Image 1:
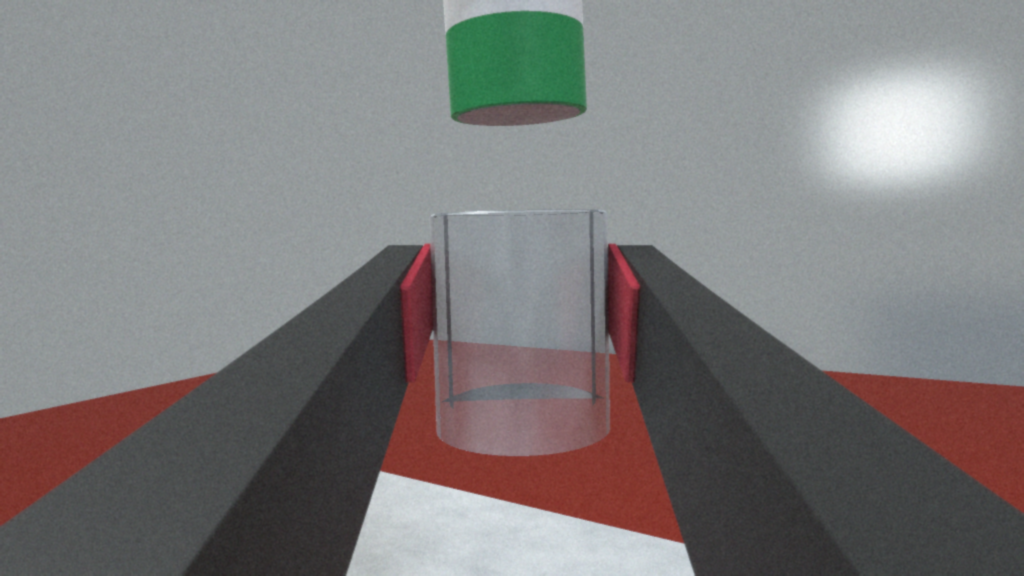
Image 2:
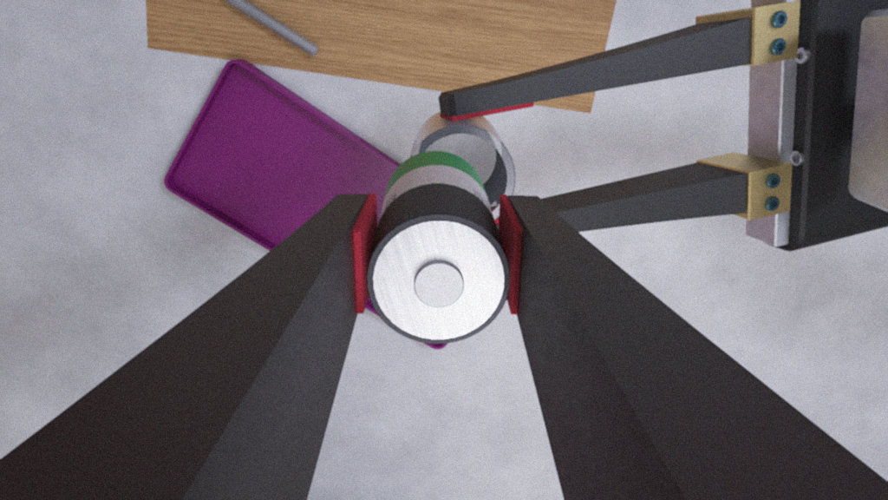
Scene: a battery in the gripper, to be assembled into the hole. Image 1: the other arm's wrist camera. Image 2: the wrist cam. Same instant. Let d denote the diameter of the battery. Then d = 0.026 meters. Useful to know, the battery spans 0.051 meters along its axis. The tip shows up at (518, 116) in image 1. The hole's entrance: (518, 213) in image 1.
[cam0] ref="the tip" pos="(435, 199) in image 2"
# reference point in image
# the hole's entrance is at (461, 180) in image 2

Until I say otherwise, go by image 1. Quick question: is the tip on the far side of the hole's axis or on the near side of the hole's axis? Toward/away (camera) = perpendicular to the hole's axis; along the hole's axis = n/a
Far side
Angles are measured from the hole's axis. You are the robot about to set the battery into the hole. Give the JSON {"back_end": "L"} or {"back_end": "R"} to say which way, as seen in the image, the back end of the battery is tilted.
{"back_end": "L"}
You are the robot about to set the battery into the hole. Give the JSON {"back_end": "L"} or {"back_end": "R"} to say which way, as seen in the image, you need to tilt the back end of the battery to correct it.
{"back_end": "R"}
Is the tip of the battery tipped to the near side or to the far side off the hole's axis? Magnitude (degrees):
0.8° to the far side
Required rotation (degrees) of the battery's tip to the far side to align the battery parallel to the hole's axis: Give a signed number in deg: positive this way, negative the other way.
-0.8
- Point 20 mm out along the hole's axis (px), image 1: (515, 101)
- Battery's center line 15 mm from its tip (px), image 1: (514, 35)
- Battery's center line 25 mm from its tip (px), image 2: (436, 233)
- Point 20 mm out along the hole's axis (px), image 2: (463, 198)
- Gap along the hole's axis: 18.7 mm
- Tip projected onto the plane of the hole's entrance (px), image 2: (435, 182)
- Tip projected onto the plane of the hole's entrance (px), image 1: (521, 214)
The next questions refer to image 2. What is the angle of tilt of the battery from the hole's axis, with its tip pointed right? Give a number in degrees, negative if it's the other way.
-1.0
